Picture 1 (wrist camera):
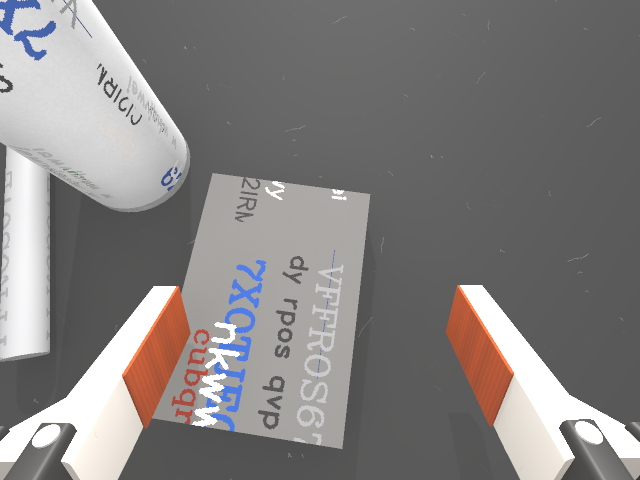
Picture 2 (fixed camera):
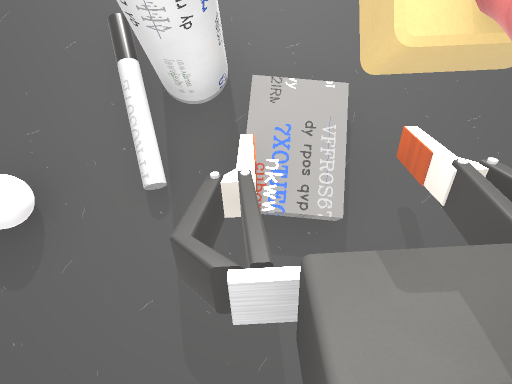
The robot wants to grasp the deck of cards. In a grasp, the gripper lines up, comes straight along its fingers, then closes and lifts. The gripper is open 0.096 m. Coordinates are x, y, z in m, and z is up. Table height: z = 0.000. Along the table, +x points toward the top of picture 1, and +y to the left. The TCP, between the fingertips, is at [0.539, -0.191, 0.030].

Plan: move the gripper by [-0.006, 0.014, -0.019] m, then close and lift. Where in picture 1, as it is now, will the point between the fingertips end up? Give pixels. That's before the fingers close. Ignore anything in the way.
[283, 328]

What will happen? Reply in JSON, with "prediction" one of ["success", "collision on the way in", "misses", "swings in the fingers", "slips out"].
{"prediction": "success"}
